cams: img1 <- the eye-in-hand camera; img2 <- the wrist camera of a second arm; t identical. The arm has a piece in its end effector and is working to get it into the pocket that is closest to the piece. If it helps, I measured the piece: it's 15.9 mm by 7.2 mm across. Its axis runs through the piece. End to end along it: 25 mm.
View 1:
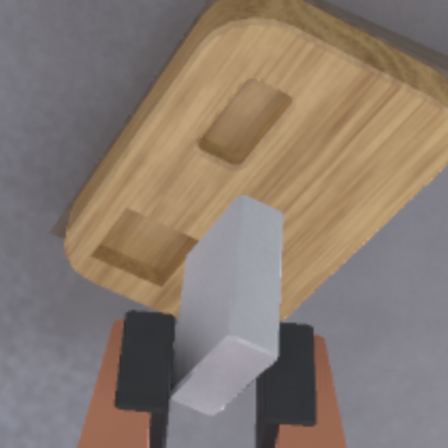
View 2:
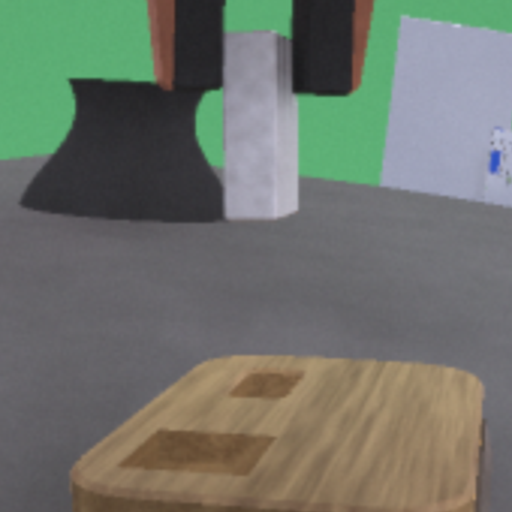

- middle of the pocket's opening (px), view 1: (243, 126)
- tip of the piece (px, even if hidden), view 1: (233, 235)
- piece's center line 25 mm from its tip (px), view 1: (221, 376)
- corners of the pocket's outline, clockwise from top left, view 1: (249, 77), (295, 101), (238, 170), (193, 149)
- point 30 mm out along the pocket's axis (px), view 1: (233, 263)
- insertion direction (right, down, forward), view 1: [0.15, -0.70, 0.70]
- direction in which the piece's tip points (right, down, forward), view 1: [0.16, -0.70, 0.70]
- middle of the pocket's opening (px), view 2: (264, 382)
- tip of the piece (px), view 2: (263, 216)
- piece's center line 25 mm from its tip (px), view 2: (260, 39)
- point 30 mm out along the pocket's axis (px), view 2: (263, 174)
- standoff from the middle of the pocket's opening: 24.1 mm
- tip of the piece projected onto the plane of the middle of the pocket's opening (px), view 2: (264, 382)
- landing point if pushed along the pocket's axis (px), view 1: (241, 128)
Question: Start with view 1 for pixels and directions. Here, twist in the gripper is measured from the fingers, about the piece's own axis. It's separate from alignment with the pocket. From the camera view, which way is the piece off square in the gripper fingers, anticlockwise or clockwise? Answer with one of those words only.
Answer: clockwise
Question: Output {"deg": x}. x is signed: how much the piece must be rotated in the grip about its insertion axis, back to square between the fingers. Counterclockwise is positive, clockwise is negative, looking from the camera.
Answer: {"deg": 26.5}
